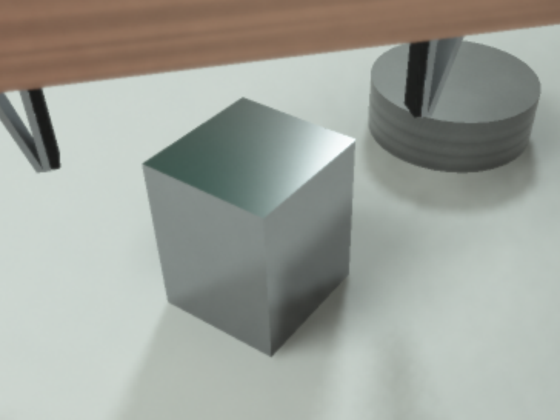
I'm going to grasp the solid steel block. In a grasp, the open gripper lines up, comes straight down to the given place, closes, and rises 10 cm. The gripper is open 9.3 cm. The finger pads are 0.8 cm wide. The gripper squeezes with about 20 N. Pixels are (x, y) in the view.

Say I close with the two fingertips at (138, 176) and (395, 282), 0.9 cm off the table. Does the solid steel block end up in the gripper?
Yes
